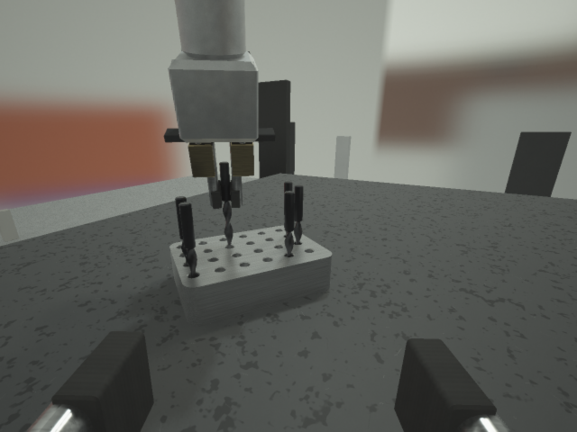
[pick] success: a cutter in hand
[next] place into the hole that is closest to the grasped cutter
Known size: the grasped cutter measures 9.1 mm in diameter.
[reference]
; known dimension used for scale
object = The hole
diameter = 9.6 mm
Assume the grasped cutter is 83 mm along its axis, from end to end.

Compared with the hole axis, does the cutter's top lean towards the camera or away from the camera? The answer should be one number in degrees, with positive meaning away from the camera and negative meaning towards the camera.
0
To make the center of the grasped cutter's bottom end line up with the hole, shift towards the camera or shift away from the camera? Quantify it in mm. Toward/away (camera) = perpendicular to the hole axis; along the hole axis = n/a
Hard to tell from this view: probably between 6.0 mm towards and 6.0 mm away. A closer look or another angle would help.
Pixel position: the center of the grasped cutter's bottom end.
(229, 243)
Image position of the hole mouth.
(229, 246)
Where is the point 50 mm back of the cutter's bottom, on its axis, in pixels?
(226, 196)
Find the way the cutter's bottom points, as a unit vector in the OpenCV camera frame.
[0.00, 0.94, 0.34]
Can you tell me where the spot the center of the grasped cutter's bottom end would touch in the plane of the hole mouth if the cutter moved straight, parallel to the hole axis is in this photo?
(229, 246)
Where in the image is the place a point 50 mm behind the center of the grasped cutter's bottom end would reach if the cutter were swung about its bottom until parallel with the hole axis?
(226, 196)
